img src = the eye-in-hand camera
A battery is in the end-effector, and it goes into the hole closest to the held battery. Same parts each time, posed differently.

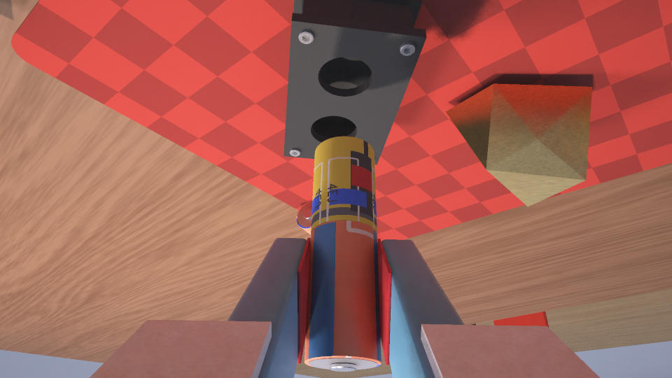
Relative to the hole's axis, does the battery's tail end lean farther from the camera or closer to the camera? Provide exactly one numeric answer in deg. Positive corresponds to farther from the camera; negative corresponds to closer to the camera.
0.0
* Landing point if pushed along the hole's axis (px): (345, 77)
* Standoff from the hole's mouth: 36.7 mm

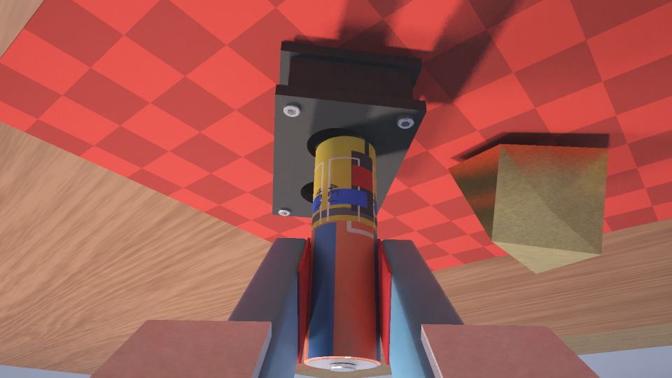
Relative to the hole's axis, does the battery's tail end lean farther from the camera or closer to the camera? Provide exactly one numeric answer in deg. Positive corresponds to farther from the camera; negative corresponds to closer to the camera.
0.0
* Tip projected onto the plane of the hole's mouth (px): (345, 145)
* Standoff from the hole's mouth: 3.4 mm

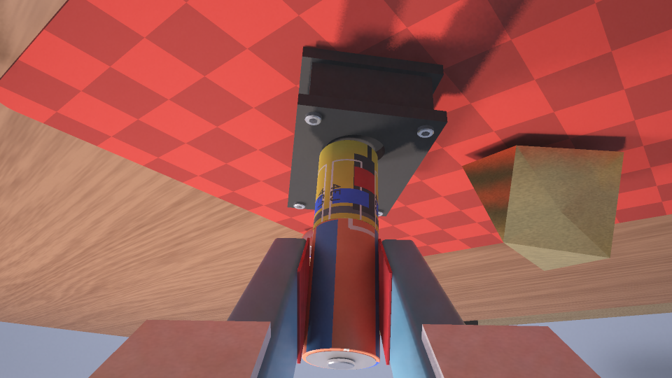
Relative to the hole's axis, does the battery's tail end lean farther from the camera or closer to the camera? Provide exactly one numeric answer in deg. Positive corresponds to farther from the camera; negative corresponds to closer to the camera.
-9.8
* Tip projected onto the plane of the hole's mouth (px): (348, 151)
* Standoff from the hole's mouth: 2.9 mm

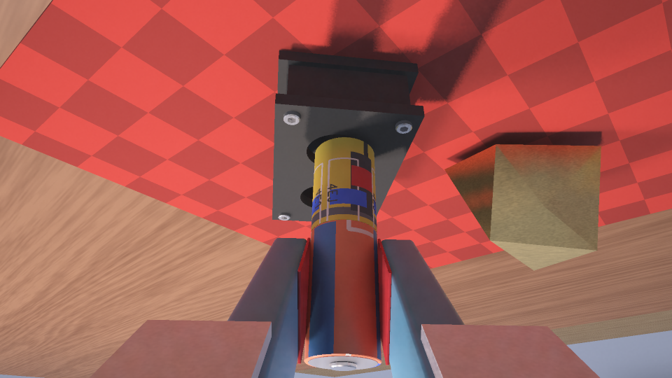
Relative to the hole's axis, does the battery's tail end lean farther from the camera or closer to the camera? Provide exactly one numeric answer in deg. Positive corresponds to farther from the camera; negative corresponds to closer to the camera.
-2.1
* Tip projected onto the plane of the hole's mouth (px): (344, 149)
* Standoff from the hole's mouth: 2.6 mm

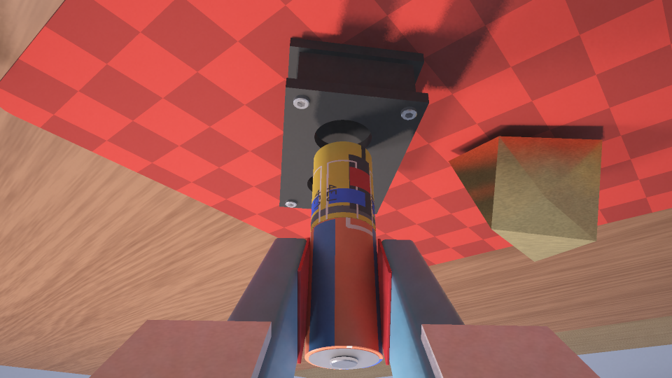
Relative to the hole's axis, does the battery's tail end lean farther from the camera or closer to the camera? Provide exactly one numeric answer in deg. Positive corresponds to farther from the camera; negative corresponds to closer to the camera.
-6.4
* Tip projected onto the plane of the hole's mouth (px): (343, 138)
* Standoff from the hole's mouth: 10.1 mm

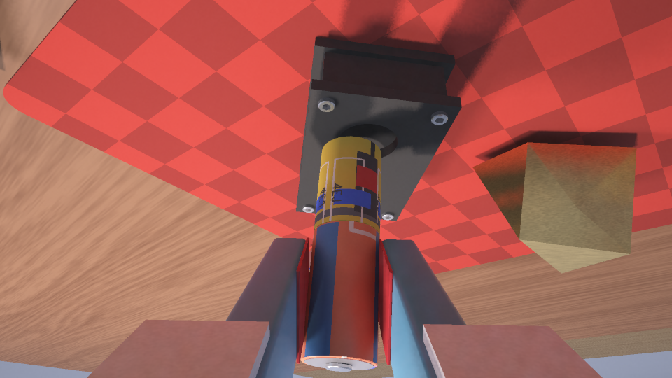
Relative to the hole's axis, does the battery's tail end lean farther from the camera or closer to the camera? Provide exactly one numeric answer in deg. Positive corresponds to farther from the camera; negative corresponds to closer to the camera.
+0.1
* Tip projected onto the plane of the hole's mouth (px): (351, 142)
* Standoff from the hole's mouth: 4.8 mm

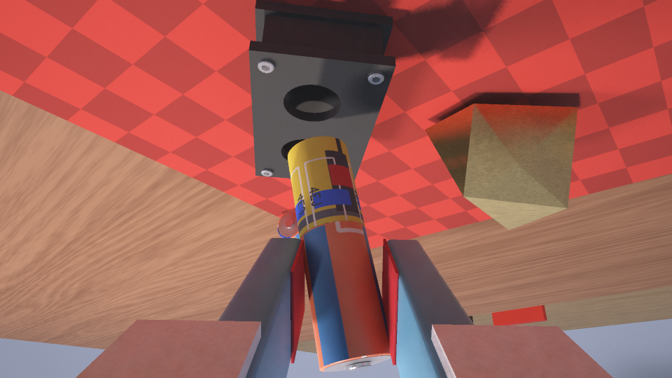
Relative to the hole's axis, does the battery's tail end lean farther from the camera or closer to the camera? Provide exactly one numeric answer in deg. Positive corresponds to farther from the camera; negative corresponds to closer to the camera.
-1.9
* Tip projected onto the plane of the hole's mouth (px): (319, 104)
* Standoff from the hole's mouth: 21.4 mm

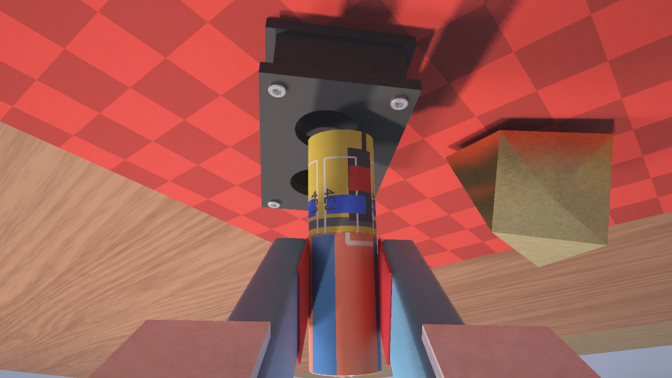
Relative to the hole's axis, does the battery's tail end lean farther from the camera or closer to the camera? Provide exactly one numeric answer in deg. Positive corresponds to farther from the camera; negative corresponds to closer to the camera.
+16.9
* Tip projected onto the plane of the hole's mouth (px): (340, 126)
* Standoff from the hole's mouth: 5.7 mm
